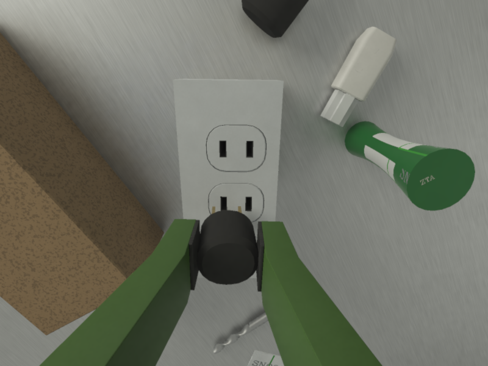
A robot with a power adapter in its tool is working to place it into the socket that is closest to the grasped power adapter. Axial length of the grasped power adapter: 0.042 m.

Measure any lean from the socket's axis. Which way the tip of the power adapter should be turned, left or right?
It should be turned to the right.

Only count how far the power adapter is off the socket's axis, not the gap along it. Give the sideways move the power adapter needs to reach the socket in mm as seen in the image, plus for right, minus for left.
+4.5 mm

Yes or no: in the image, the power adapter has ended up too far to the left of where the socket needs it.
Yes

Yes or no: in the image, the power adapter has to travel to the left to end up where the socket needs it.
No

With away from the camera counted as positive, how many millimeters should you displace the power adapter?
-3.0 mm

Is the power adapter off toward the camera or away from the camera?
away from the camera

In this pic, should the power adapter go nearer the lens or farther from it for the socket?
Nearer
